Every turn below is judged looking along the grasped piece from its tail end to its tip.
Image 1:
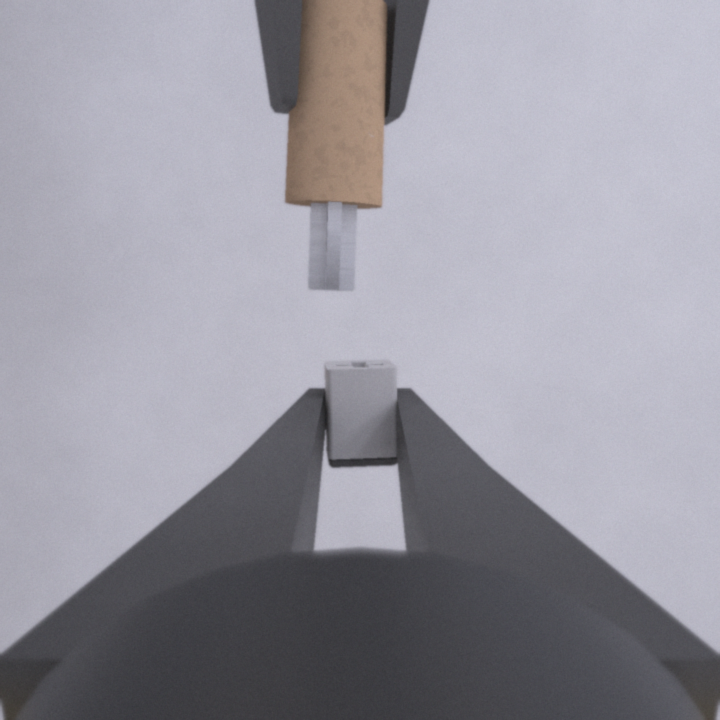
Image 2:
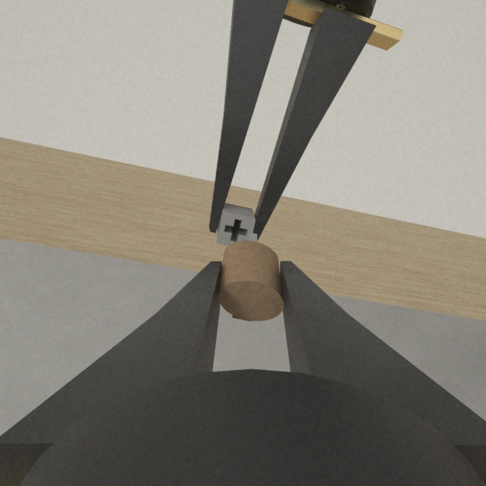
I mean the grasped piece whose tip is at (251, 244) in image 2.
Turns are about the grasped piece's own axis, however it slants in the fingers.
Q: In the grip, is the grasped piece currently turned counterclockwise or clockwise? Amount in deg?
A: 13° clockwise
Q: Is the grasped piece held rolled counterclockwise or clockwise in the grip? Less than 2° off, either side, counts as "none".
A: clockwise
